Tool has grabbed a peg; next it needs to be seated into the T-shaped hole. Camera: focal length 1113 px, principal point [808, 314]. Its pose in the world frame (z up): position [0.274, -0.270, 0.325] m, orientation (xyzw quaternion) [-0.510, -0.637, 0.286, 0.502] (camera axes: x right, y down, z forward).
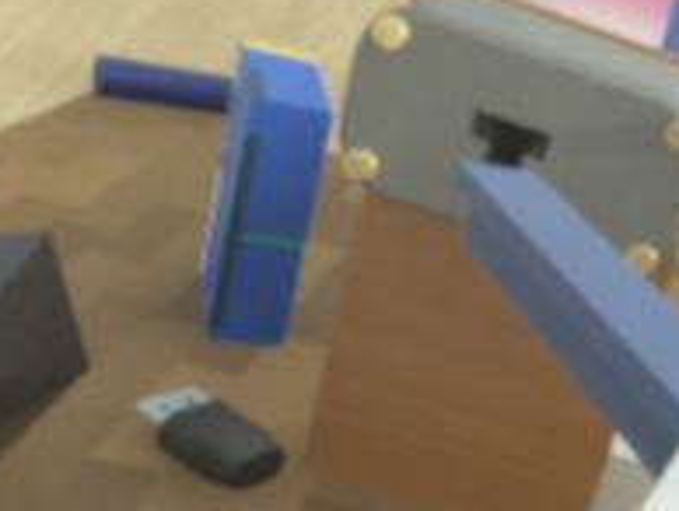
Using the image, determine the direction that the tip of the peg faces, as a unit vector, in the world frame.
[-0.84, -0.54, -0.03]
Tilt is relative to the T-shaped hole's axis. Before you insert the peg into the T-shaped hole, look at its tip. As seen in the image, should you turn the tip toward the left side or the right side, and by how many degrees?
The right side, 31 degrees
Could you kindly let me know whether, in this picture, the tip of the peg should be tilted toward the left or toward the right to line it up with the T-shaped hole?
The tip should be tilted toward the right.
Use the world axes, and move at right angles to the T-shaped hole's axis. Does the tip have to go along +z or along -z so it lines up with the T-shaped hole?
-z
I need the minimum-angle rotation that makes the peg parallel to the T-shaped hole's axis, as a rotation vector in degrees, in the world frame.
[0, 2, -33]
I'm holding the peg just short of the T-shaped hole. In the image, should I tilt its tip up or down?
Down
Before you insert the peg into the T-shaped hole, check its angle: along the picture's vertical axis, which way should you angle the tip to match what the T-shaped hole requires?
Down
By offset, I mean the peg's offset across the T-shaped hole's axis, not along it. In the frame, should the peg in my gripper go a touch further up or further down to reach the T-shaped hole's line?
down
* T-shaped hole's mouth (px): [503, 157]
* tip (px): [487, 205]
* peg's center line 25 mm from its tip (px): [556, 281]
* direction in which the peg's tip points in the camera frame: [-0.54, -0.45, 0.71]
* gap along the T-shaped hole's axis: 35.3 mm
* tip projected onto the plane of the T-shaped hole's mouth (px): [538, 148]
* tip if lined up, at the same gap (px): [445, 216]
